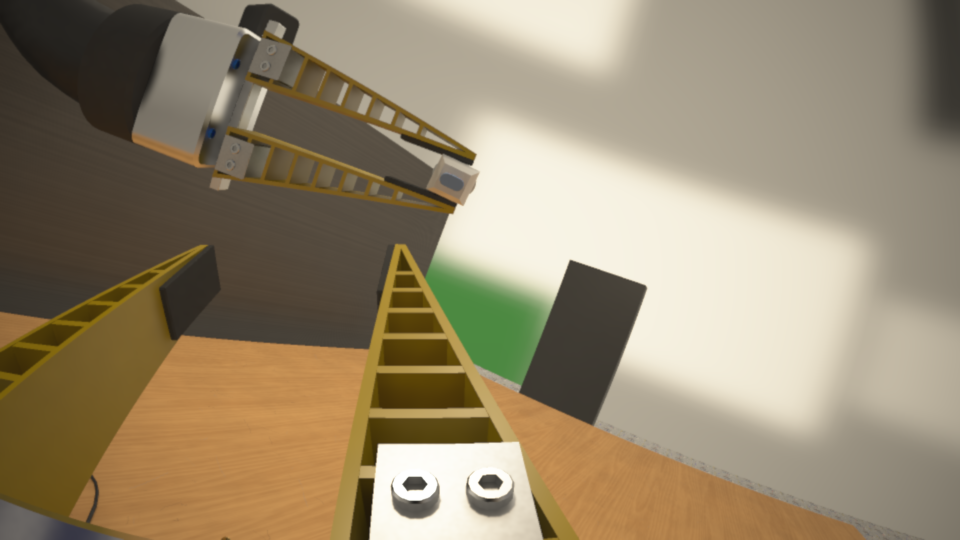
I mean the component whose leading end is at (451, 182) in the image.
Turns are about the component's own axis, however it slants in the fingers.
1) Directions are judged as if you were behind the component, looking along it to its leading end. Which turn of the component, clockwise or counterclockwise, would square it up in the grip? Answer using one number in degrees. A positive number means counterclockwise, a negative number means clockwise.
-4
